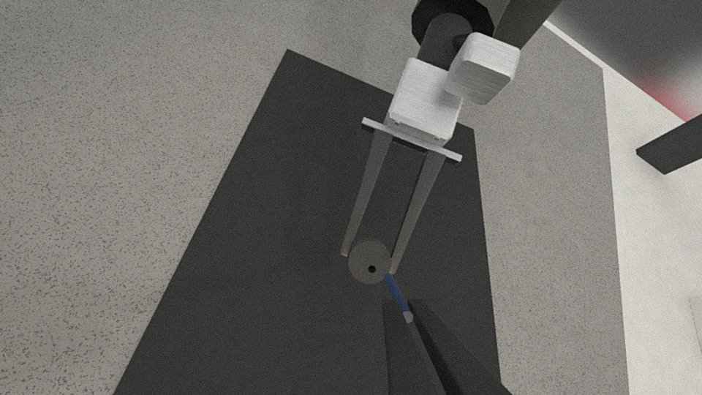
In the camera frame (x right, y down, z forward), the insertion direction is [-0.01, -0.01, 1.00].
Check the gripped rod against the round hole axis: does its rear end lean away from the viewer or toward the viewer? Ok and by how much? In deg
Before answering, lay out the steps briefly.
Tip at (388, 276)
50 mm back along its center line: (402, 306)
If it were straight, that would be at (400, 306)
The difference has a component of 0.5 px away from the viewer
At about 2.1 px/mm, that's 0.5 / 2.1 = 0.2 mm
Its rear end leans asin(0.2 / 50) = 0° that way
=> 0 degrees
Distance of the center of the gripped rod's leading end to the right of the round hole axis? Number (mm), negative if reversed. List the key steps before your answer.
Tip at (388, 276), round hole at (371, 269)
Gap along the axis ≈ 21.9 mm
Pushed straight in, it lands at (384, 268)
Its miss has a component of 12.1 px to the right
Scale that way ≈ 1.39 px/mm
Offset = 12.1 / 1.39 = 8.7 mm
=> +8.7
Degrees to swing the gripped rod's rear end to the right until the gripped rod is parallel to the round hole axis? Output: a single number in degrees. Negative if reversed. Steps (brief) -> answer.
Tip at (388, 276)
50 mm back along its center line: (402, 306)
If it were straight, that would be at (400, 306)
The difference has a component of 1.3 px to the right
At about 2.11 px/mm, that's 1.3 / 2.11 = 0.6 mm
Its rear end leans asin(0.6 / 50) = 1° that way, so its tip points to the left
=> -1
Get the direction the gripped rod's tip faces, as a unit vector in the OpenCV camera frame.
[-0.03, -0.01, 1.00]
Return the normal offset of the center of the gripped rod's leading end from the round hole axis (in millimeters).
9.0 mm
